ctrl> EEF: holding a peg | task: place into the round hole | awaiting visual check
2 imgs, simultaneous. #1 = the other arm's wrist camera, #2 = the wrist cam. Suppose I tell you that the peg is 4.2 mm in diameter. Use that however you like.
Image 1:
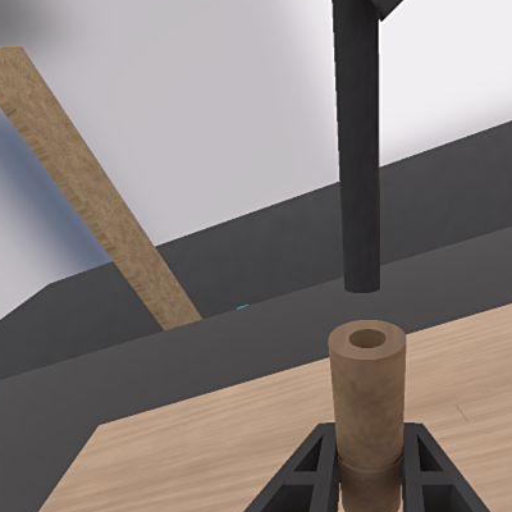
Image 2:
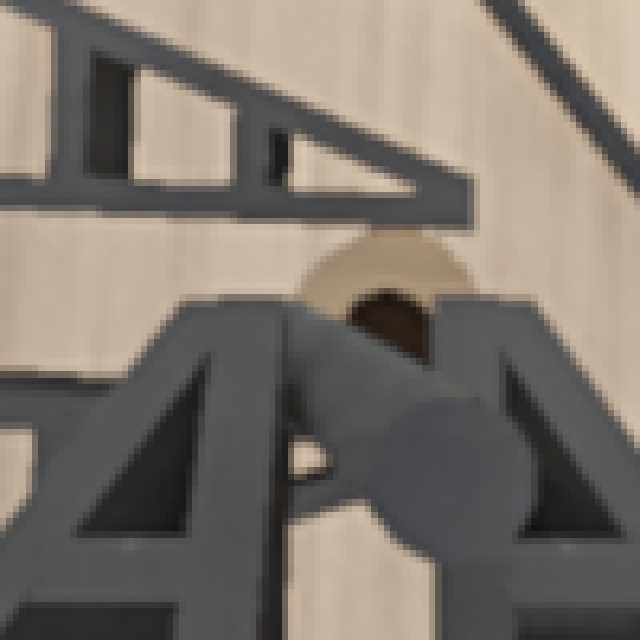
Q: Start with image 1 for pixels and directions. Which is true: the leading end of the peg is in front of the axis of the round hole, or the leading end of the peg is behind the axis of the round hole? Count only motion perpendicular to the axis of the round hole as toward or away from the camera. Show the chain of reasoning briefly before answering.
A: Leading end at (362, 288), round hole at (367, 338)
Gap along the axis ≈ 9.6 mm
Pushed straight in, it lands at (364, 357)
Its miss has a component of 18.8 px toward the viewer
Scale that way ≈ 3.94 px/mm
Offset = 18.8 / 3.94 = 4.8 mm
Answer: In front

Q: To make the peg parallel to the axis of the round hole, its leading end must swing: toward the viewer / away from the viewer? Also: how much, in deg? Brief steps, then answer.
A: If it were straight, the peg would be seen about 66° from end-on
It's seen about 74° from end-on
Its back end leans 74 - 66 = 8° away from the viewer, so its leading end points toward the viewer
Answer: 8° away

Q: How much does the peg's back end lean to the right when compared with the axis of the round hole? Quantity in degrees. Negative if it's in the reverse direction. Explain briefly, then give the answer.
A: Leading end at (362, 288)
20 mm back along its center line: (357, 83)
If it were straight, that would be at (356, 82)
The difference has a component of 1.2 px to the right
At about 10.74 px/mm, that's 1.2 / 10.74 = 0.1 mm
Its back end leans asin(0.1 / 20) = 0° that way
Answer: 0
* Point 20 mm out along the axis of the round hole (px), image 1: (363, 183)
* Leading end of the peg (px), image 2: (283, 340)
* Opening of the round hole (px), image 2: (387, 338)
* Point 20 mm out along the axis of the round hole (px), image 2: (379, 367)
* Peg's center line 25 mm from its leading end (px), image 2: (339, 387)
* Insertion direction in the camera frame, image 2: [0.05, 0.03, 1.00]
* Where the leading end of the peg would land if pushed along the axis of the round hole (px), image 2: (295, 329)
